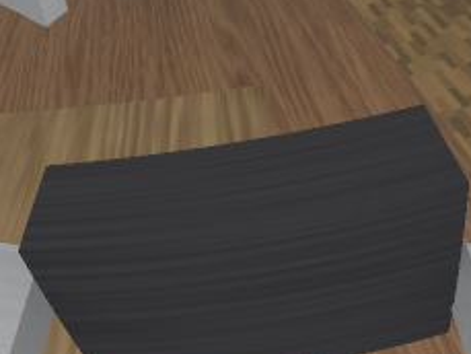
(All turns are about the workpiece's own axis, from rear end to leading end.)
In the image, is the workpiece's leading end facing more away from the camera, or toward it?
Away
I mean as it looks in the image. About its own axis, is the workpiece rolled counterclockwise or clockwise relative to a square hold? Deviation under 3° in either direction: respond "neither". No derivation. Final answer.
Counterclockwise
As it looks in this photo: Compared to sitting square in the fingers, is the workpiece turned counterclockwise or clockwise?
Counterclockwise
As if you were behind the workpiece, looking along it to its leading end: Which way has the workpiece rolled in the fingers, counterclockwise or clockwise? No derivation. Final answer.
Counterclockwise
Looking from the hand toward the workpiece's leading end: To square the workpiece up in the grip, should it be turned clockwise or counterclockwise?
Clockwise
